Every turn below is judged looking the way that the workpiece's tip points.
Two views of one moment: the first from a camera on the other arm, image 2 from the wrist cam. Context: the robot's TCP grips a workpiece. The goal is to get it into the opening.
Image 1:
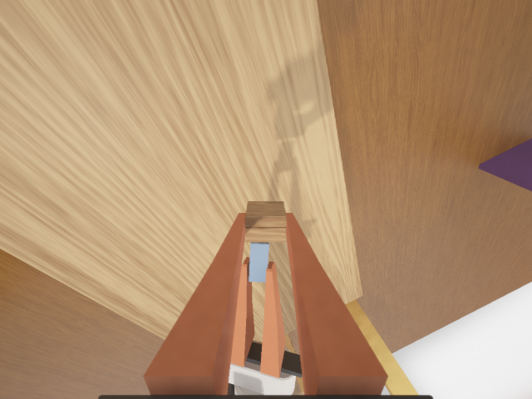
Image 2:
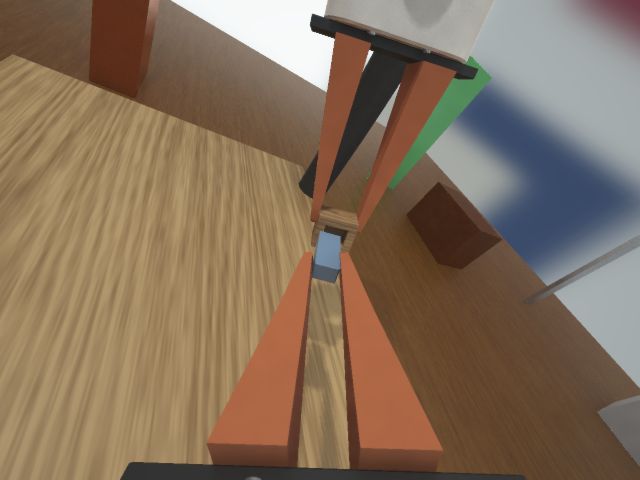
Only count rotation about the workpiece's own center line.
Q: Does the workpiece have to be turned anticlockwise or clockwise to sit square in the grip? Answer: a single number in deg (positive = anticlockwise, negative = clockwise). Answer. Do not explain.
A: 15

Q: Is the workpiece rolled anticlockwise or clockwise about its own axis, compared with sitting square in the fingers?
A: clockwise
